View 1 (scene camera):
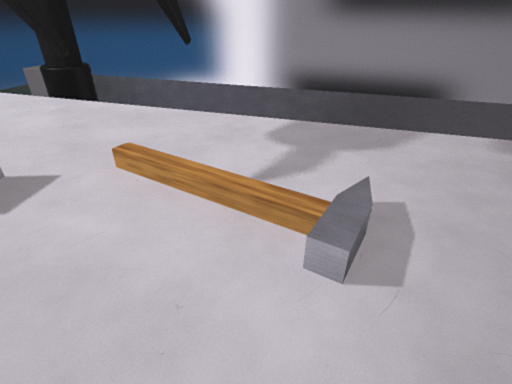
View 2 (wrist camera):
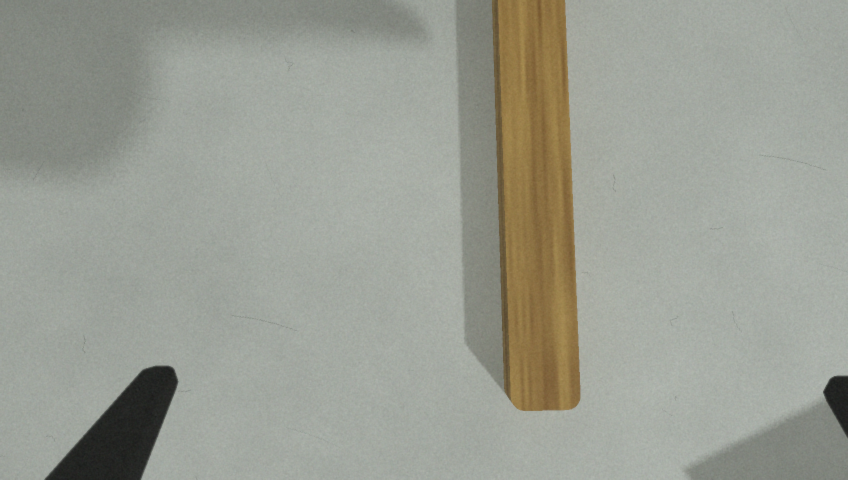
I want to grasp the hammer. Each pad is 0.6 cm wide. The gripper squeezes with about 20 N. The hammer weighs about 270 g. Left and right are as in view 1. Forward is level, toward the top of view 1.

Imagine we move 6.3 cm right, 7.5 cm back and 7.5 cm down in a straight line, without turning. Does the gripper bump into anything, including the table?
No
